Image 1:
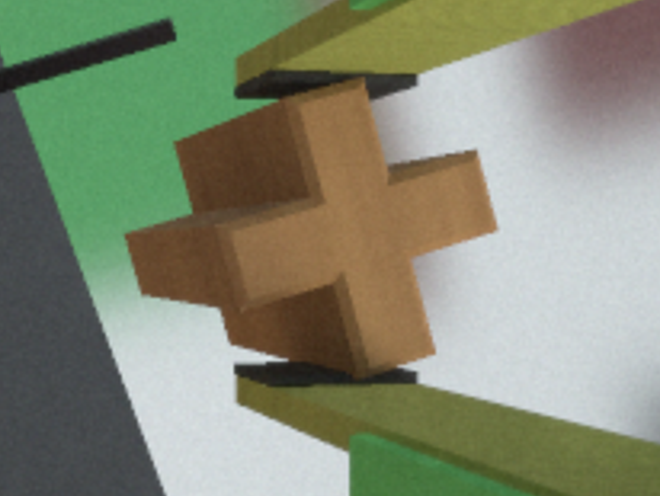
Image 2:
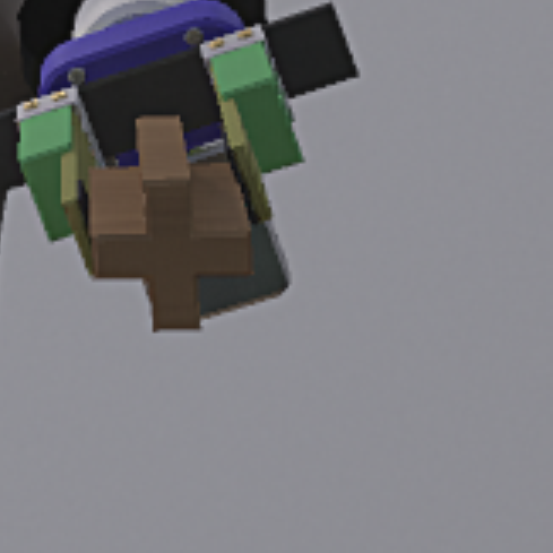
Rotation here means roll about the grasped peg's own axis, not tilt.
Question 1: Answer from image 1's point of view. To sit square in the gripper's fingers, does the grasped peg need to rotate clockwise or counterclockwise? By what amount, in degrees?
Clockwise, 16.0 deg
